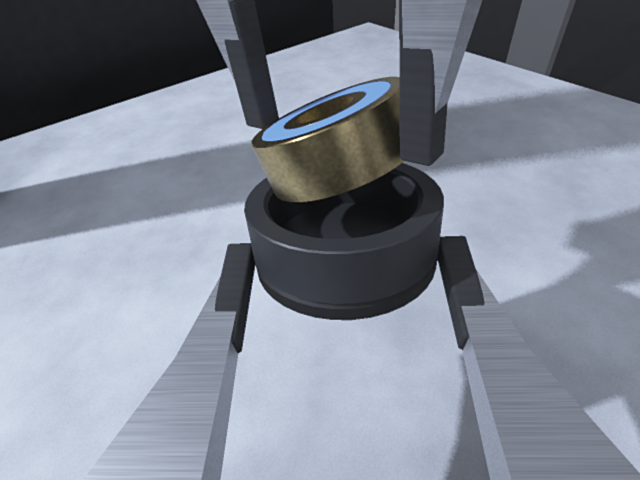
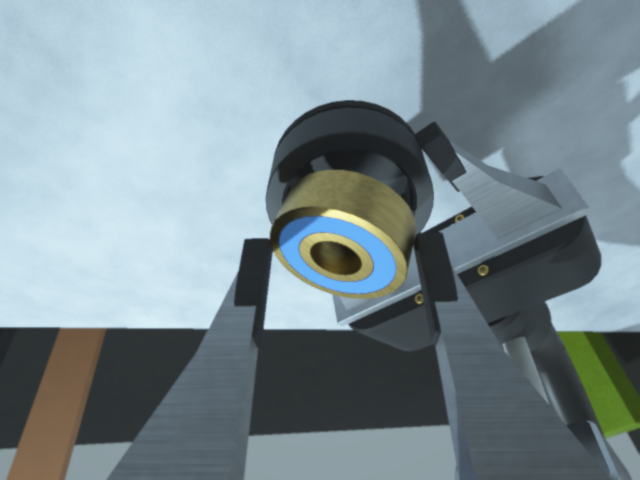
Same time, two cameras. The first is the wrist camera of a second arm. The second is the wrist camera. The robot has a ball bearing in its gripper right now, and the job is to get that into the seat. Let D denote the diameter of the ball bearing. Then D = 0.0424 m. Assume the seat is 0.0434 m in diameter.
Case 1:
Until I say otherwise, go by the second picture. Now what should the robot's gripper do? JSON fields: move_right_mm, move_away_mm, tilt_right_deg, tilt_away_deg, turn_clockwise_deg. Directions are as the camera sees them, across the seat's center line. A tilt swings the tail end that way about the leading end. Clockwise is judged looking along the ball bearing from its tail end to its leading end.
{"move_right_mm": 0.2, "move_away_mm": 1.9, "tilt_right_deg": 17, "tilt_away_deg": -7, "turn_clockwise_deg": 0}
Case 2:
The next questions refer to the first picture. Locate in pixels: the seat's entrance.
(342, 194)
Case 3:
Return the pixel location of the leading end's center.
(343, 162)
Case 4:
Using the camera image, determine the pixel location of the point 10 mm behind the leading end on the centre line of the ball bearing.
(331, 128)
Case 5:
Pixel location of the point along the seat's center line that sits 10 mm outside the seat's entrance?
(340, 161)
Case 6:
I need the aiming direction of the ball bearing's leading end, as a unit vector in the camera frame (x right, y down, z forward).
[0.37, 0.81, 0.46]
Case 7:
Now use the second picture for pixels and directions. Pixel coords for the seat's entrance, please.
(348, 208)
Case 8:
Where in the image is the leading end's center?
(348, 222)
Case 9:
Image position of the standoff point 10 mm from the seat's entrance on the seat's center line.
(349, 228)
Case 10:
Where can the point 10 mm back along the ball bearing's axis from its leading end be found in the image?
(340, 245)
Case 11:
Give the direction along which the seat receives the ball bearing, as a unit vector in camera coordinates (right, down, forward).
[0.03, -0.69, 0.73]
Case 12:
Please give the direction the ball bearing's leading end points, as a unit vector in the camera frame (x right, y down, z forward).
[0.30, -0.75, 0.59]
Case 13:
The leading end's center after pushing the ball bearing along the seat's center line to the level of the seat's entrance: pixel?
(348, 204)
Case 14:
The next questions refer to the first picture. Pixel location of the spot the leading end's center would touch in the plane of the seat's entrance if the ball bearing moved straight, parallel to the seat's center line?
(345, 191)
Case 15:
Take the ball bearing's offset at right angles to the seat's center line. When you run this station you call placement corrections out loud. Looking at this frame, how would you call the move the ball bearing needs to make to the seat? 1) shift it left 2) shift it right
1
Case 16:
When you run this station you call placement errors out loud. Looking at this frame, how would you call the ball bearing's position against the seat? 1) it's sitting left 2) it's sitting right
2
